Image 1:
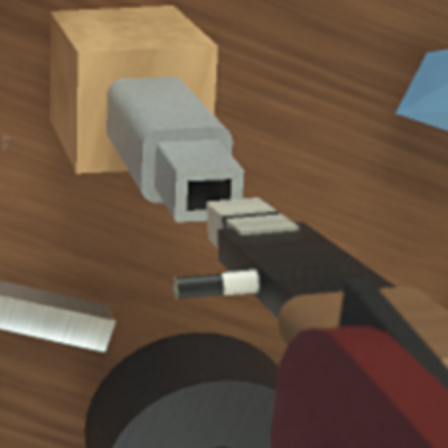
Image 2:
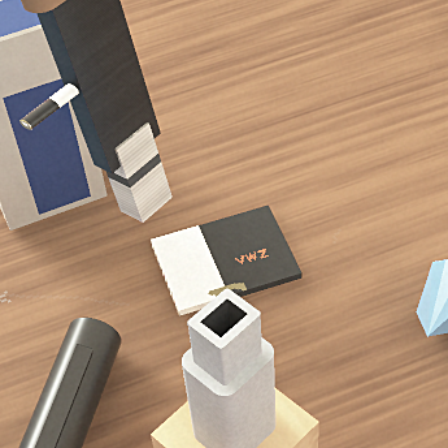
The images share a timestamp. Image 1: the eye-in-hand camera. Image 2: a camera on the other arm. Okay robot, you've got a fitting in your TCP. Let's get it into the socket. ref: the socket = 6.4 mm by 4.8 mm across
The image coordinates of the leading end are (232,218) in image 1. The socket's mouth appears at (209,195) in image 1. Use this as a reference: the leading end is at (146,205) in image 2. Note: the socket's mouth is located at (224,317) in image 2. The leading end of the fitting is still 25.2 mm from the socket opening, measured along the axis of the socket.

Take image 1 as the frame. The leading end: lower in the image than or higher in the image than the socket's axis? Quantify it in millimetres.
higher, 8.1 mm

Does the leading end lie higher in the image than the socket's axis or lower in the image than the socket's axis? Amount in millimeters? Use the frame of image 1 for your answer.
higher, 8.1 mm
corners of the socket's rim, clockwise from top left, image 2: (199,321), (227,298), (248,313), (220,337)

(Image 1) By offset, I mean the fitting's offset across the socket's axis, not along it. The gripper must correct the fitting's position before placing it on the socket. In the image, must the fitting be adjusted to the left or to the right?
To the right

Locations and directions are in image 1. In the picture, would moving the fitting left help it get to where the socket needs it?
No
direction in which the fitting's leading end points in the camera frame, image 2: [0.18, 0.65, 0.74]
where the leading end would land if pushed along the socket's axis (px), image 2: (165,309)

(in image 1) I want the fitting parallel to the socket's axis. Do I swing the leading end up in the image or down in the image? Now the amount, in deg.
up, 10°

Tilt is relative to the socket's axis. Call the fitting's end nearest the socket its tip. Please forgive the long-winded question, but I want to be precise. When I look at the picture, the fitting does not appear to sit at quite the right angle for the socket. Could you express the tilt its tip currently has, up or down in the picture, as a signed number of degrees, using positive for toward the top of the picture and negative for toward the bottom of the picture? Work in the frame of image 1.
-10°
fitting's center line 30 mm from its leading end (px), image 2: (83,20)
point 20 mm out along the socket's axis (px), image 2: (216,237)

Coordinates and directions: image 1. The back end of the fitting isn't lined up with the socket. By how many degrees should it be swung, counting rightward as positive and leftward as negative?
+2°

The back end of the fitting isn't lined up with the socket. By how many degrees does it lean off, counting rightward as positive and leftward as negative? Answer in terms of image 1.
-2°
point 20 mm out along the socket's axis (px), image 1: (257,259)
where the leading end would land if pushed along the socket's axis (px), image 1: (174,142)
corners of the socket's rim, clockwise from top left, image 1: (187,180), (232,178), (230,209), (186,211)
